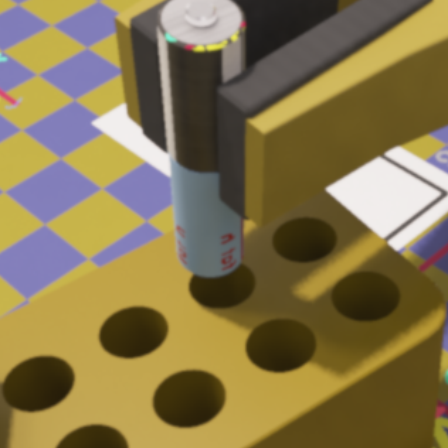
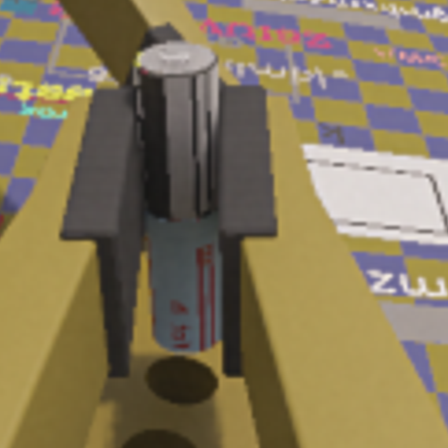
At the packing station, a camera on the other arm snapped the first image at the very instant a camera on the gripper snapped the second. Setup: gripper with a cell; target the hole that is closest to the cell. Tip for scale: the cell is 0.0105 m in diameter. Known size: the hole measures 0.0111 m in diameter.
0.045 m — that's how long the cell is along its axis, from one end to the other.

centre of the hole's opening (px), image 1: (222,284)
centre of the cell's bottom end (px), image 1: (210,252)
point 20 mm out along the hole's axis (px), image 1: (206,190)
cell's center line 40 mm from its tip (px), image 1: (202,45)
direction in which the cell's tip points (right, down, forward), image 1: [-0.06, 0.53, 0.85]
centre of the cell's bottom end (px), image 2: (187,333)
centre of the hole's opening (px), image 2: (181,379)
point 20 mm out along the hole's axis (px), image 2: (197,274)
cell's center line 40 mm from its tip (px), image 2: (177,86)
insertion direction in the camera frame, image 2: [-0.14, 0.84, 0.52]
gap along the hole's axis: 0.82 cm
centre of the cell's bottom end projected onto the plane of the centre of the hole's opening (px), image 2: (181,374)
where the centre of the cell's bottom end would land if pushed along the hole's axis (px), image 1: (216,288)

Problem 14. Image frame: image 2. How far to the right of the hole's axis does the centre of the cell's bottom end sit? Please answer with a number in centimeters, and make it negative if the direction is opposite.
-0.01

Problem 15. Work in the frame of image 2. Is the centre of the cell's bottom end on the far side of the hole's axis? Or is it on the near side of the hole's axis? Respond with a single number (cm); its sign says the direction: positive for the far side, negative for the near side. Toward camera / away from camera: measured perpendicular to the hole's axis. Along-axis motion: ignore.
0.12

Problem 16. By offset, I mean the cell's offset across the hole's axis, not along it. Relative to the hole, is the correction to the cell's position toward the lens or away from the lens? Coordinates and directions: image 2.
Toward the lens

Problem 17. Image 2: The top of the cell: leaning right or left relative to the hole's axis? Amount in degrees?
left, 9°
